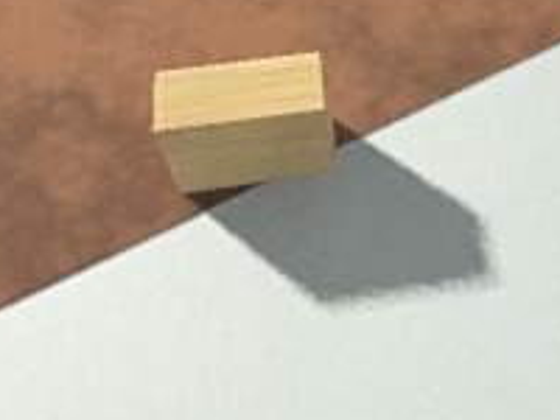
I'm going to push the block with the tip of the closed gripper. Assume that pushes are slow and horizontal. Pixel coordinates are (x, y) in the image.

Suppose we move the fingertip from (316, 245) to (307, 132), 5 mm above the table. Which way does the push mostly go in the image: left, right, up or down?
up

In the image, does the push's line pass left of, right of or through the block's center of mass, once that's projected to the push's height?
Right of it

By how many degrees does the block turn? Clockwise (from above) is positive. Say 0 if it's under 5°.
-44
